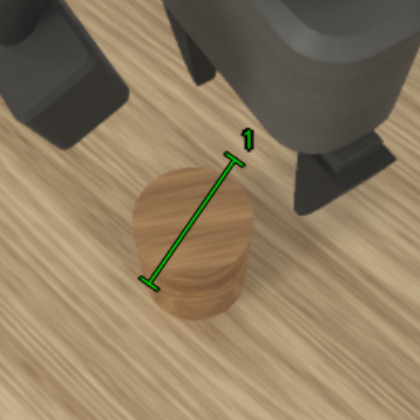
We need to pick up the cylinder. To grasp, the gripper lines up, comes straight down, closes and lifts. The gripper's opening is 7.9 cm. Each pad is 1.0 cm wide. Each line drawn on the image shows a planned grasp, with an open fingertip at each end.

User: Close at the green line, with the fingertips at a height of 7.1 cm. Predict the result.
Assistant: The fingers miss it, and close on air.
